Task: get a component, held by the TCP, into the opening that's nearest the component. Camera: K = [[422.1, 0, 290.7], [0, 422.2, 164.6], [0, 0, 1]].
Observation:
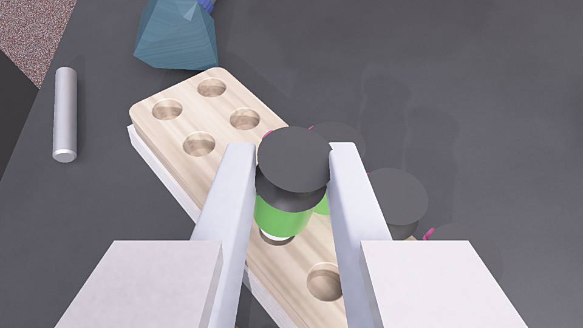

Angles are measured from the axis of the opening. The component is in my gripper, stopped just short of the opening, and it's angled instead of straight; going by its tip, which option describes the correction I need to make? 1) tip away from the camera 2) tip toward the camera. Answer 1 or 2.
2

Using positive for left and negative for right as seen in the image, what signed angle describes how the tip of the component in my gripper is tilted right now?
6.4°

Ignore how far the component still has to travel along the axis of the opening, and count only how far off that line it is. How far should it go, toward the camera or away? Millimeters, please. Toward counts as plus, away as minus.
-4.9 mm
